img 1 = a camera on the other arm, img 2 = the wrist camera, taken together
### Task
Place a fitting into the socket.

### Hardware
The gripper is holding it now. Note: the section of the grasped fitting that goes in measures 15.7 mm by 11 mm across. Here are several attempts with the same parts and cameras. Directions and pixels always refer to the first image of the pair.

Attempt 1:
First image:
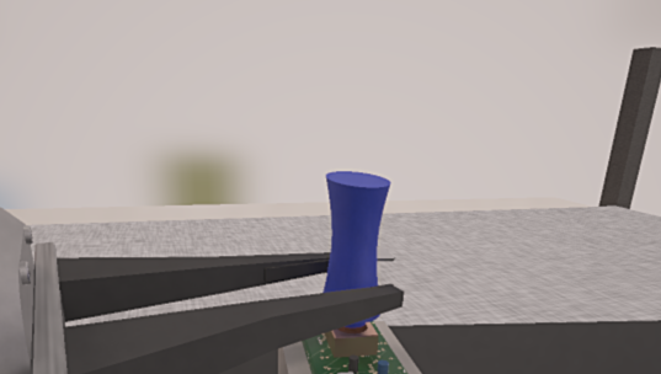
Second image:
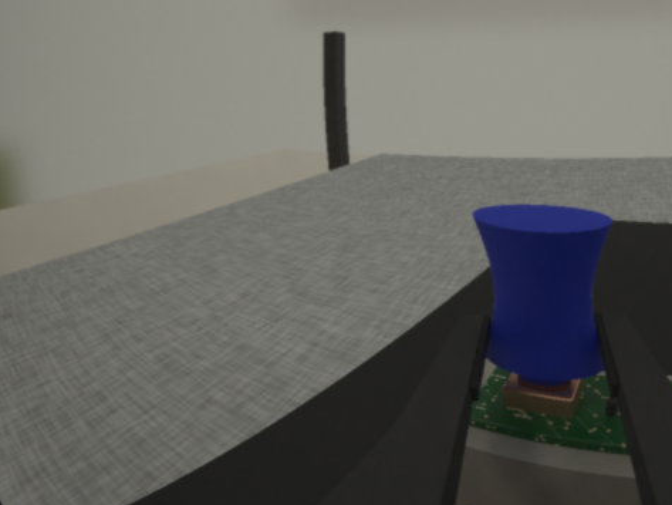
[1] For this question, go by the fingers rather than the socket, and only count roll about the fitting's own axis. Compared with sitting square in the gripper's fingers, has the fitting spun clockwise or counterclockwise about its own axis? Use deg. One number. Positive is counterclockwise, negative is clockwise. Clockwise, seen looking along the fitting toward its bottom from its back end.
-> -18
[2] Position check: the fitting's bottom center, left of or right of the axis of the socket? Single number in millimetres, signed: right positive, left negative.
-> -0.2
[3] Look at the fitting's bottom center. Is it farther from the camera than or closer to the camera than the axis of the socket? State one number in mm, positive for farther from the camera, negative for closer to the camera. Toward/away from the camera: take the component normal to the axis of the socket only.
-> -0.1
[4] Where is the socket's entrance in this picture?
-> (350, 323)
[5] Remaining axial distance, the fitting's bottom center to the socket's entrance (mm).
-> 2.0 mm

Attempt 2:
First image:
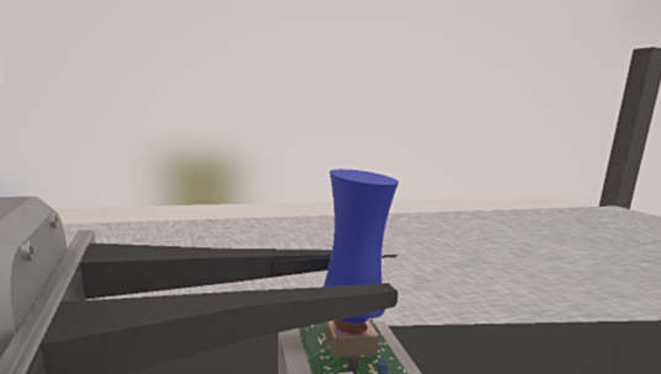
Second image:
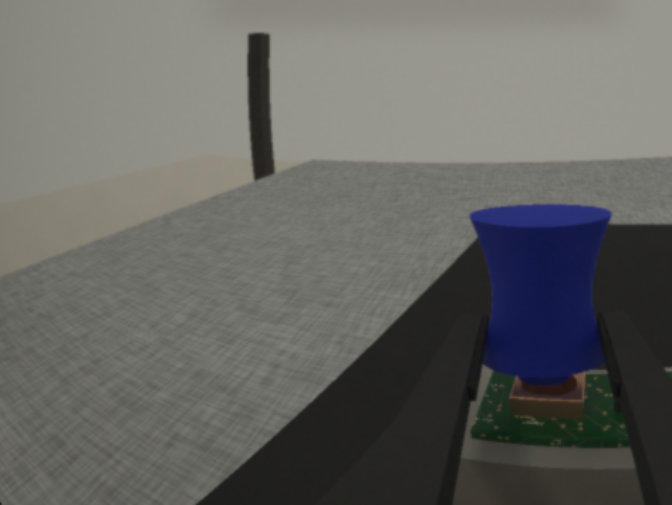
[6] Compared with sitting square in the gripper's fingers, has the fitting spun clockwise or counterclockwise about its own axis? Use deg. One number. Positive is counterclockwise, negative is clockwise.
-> 0
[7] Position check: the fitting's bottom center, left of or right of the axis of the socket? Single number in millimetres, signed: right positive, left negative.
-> 0.1
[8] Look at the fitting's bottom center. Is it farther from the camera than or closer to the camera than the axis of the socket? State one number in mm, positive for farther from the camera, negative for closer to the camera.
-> 1.7
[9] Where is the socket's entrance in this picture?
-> (350, 323)
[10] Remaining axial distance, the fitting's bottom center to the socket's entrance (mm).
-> 2.6 mm

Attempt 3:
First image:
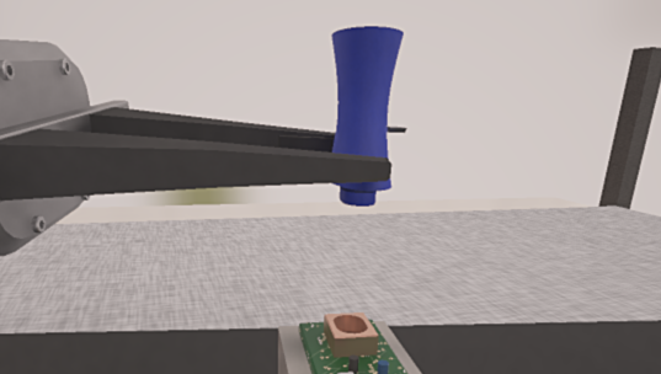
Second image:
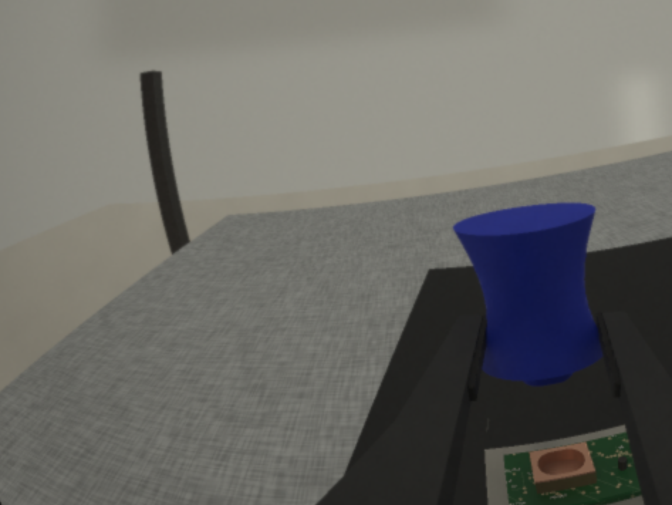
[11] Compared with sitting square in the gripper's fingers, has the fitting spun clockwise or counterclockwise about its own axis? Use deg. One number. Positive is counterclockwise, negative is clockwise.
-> 7
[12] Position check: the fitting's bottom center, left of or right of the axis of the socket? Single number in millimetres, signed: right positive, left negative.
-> 0.0
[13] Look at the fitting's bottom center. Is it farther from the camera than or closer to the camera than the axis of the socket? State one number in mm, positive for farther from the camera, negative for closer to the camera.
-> 0.0
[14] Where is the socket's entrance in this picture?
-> (350, 323)
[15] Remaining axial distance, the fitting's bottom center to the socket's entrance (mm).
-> 44.5 mm

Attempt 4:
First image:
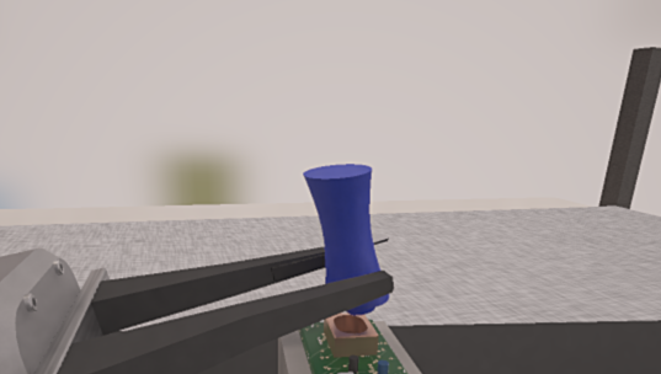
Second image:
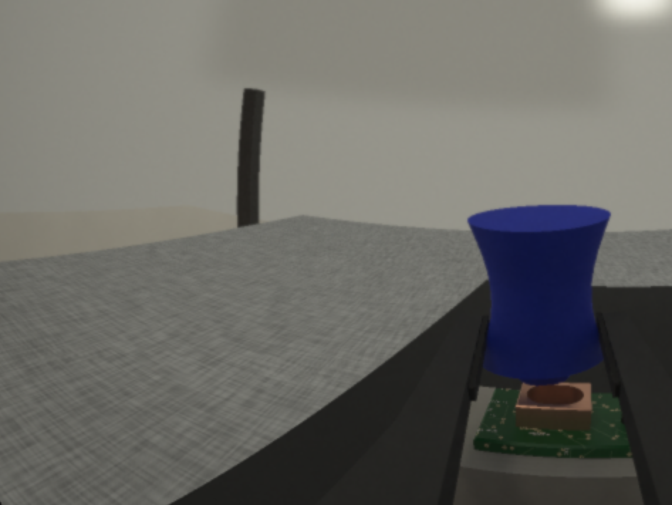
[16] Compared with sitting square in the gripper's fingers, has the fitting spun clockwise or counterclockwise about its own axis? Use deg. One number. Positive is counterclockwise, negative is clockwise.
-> 5
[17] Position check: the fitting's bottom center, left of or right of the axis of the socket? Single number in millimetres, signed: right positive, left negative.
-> 2.7
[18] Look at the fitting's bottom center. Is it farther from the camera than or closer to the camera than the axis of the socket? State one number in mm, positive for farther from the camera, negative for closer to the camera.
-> 4.5
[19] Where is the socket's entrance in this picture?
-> (350, 323)
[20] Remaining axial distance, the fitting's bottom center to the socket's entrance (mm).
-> 4.9 mm

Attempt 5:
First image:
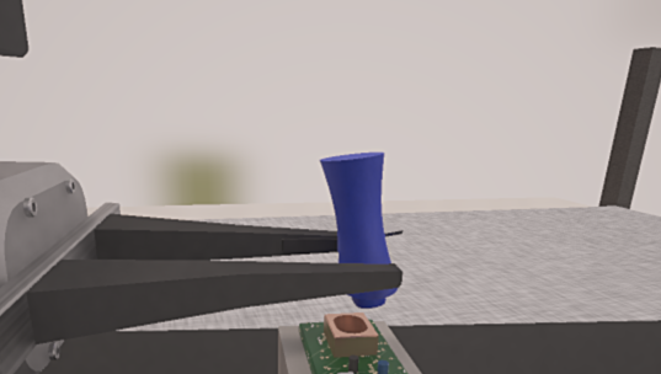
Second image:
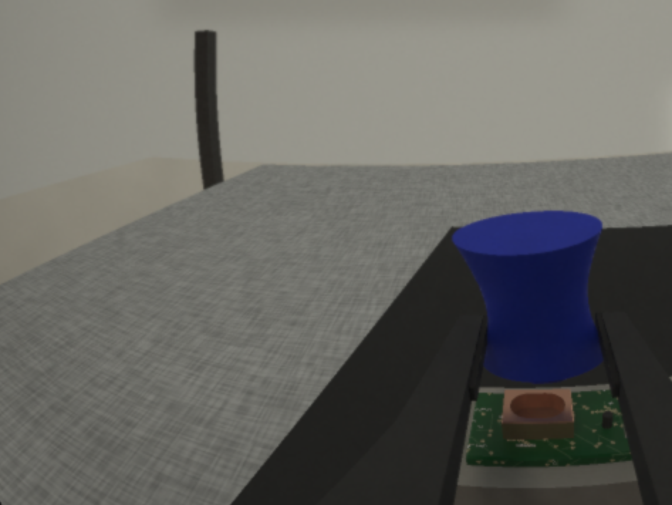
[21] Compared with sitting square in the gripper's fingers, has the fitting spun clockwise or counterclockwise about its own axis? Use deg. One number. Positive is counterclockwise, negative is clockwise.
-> 0
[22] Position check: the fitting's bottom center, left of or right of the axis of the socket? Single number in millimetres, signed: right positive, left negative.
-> 6.2
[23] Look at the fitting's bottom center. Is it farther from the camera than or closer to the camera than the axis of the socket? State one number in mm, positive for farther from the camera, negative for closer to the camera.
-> -1.4
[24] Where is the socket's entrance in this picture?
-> (350, 323)
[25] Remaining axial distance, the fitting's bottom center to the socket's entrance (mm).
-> 9.8 mm
